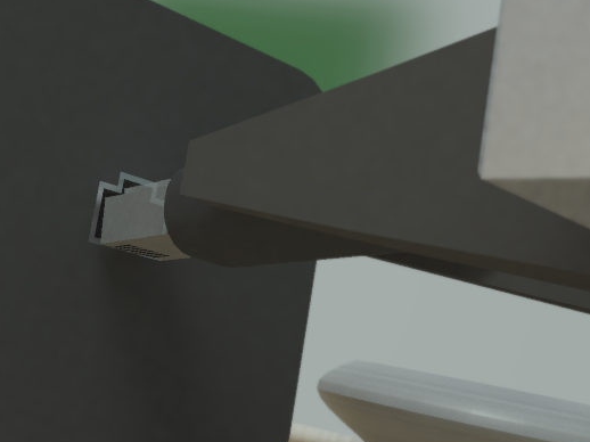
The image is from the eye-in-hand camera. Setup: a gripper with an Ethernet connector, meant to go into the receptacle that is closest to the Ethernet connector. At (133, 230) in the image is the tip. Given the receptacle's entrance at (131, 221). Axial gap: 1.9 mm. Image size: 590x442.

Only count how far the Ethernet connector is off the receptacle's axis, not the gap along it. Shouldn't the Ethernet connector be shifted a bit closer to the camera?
No

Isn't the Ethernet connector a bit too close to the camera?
Yes

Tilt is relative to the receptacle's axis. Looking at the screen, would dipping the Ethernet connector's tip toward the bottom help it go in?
No

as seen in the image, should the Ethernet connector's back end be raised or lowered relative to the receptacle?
it should be lowered.

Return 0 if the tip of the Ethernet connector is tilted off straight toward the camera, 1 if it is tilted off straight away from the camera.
0

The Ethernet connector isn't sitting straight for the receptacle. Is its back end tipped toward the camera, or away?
Away

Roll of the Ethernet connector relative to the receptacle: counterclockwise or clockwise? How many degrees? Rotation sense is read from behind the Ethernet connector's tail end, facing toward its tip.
Clockwise, 0.5°
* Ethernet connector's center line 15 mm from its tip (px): (209, 218)
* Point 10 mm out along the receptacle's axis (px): (177, 223)
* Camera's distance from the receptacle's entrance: 13.0 cm
